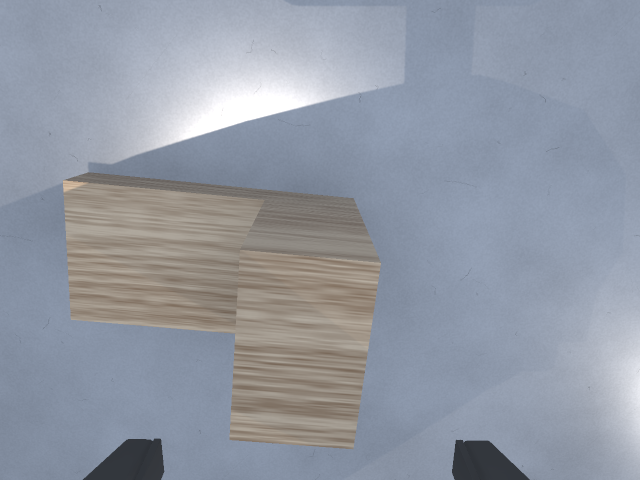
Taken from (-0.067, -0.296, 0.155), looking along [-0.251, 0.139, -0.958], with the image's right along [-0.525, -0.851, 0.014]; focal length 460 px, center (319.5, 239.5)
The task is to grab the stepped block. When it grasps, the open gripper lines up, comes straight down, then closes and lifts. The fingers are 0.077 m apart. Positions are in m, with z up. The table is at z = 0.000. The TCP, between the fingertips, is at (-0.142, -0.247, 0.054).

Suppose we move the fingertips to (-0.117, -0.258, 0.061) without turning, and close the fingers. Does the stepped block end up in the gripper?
Yes
